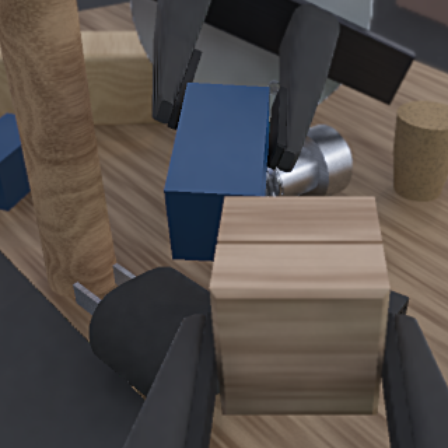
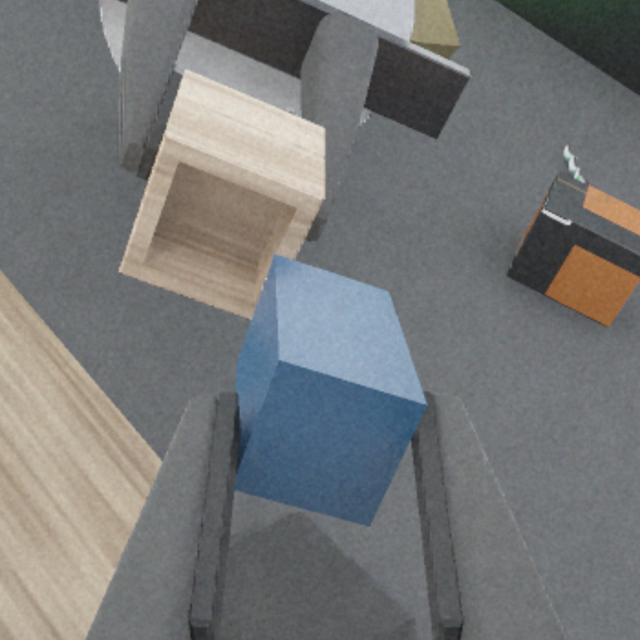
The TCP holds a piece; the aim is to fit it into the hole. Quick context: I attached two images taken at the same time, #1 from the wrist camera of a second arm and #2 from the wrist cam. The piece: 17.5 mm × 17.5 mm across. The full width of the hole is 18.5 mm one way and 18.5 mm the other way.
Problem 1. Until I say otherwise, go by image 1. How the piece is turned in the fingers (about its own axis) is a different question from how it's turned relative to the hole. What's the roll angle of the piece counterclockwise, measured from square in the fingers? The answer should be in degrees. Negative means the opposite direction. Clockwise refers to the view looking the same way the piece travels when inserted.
-20
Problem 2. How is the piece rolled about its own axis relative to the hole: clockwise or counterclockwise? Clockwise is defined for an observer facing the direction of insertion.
Counterclockwise
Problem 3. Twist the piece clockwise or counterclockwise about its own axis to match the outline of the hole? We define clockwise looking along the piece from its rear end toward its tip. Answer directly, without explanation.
Clockwise
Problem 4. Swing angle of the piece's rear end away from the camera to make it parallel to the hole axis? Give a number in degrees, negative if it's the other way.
11
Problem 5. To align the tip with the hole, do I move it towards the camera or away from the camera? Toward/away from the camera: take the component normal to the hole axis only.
Towards
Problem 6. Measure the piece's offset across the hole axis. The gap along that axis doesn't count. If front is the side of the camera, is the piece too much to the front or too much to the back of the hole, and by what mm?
Too much to the back, 3.5 mm.
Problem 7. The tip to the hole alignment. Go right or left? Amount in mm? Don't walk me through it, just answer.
16.0 mm right
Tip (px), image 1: (214, 229)
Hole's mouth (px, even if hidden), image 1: (299, 258)
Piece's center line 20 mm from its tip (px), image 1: (223, 163)
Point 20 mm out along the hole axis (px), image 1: (299, 202)
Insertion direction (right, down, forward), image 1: [0.00, 0.64, -0.77]
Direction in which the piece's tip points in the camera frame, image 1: [-0.02, 0.78, -0.63]
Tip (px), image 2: (311, 326)
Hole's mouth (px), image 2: (218, 237)
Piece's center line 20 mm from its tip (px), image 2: (319, 387)
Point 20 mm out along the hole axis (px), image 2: (205, 308)
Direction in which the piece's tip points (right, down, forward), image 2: [-0.06, -0.50, 0.87]
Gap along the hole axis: 12.4 mm
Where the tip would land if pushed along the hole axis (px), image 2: (312, 282)
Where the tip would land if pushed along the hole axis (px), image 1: (207, 265)
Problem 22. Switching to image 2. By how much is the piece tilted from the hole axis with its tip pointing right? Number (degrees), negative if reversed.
-2
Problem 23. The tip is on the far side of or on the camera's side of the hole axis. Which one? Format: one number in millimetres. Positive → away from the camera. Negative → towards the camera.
6.2
